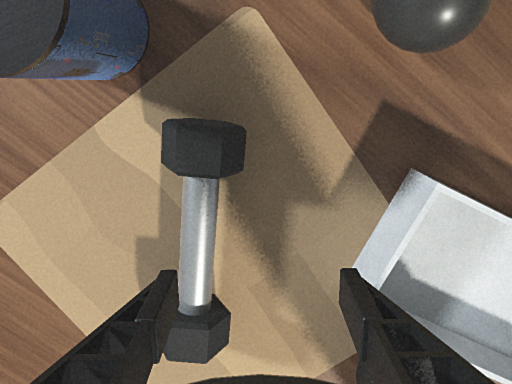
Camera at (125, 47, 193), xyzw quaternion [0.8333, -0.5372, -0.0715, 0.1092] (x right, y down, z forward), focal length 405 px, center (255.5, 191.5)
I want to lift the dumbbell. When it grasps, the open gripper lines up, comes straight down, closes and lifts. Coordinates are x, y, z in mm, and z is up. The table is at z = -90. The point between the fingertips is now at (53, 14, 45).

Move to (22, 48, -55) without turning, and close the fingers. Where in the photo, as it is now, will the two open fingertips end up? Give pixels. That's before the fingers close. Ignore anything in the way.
(140, 232) and (240, 231)

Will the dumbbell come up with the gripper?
No

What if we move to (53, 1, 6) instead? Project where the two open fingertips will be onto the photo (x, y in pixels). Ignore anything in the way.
(217, 259) and (347, 258)

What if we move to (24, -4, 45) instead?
(192, 359) and (344, 358)
